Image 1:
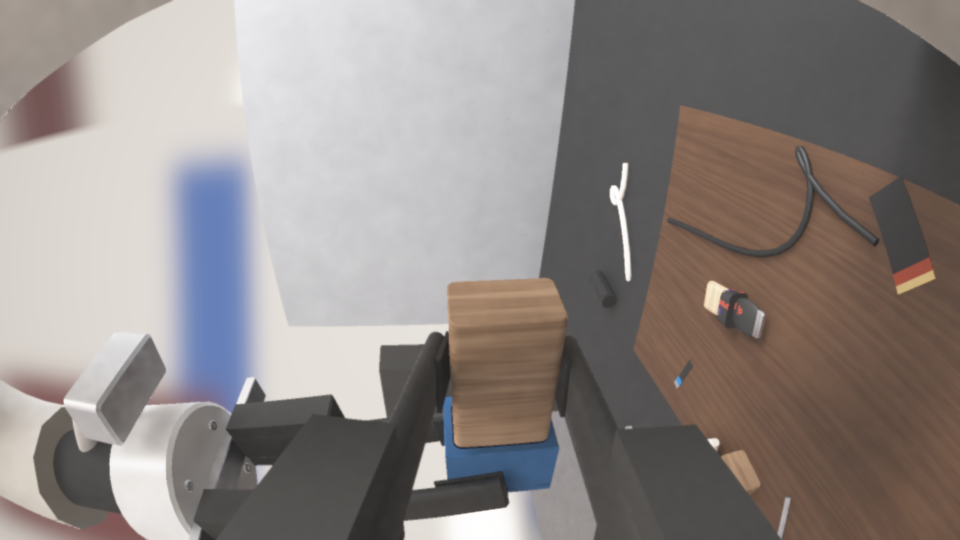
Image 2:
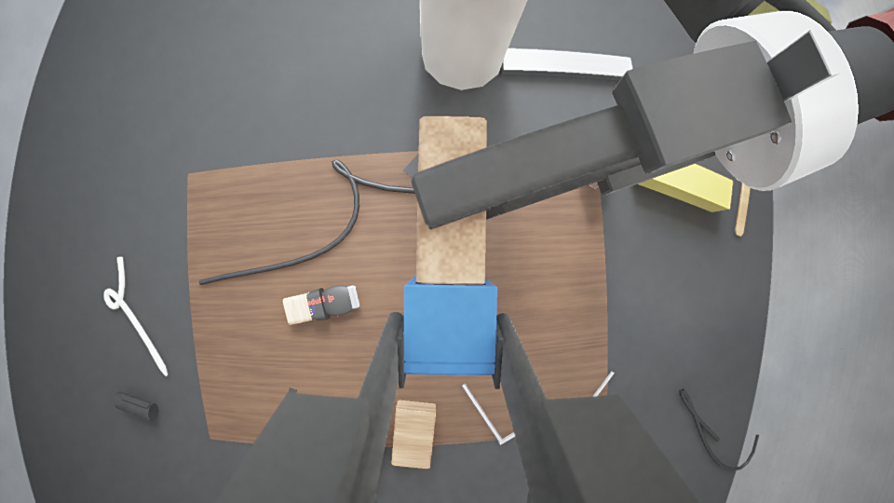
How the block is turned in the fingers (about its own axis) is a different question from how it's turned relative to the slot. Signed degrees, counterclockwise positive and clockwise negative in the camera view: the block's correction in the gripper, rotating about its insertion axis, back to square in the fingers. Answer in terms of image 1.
-8°
